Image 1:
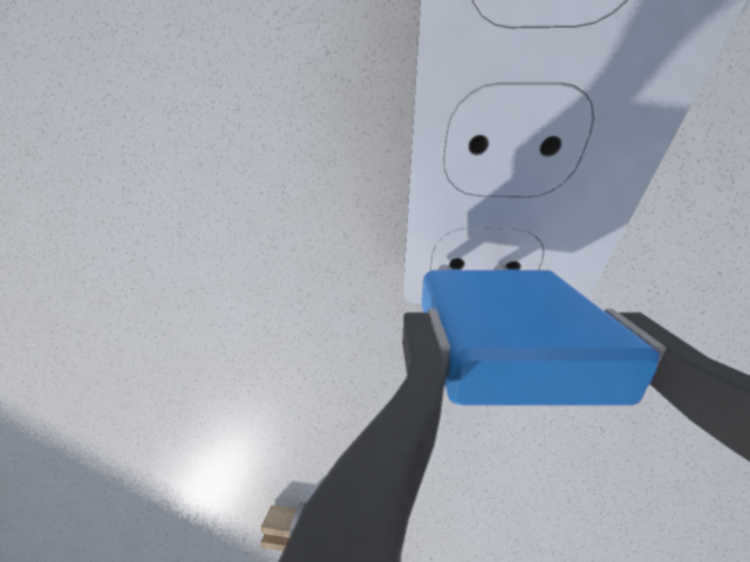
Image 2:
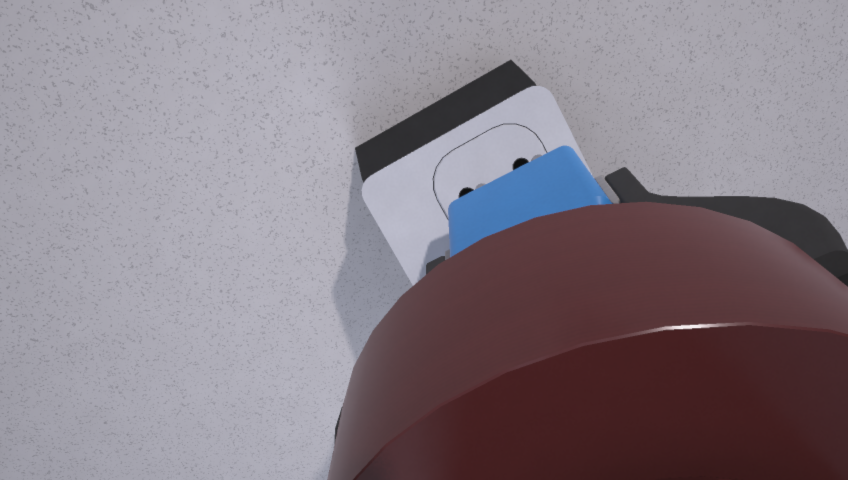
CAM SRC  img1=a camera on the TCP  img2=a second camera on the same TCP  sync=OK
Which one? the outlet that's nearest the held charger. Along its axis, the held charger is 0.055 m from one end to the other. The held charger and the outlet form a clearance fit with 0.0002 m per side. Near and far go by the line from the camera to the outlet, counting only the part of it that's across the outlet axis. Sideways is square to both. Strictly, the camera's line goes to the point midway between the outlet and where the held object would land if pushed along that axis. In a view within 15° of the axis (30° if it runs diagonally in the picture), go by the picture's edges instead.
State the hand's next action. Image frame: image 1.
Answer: Swing the held charger's back end 11° to the left and 10° further from the camera, pivoting on its tip. Shift the held charger 4.5 mm to the right and 1.9 mm further from the camera. Then slide it straight in.
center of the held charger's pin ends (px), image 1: (471, 269)
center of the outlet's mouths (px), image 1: (484, 265)
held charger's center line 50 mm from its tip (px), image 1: (540, 365)
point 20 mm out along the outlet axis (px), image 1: (494, 304)
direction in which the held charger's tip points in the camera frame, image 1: [0.00, -0.41, 0.91]
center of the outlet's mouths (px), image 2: (494, 181)
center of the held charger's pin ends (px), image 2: (509, 175)
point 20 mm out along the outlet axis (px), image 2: (500, 187)
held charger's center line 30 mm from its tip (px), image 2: (522, 213)
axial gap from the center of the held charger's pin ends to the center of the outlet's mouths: 3.1 mm
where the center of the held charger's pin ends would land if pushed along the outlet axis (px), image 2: (508, 174)
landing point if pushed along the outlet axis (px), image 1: (470, 264)
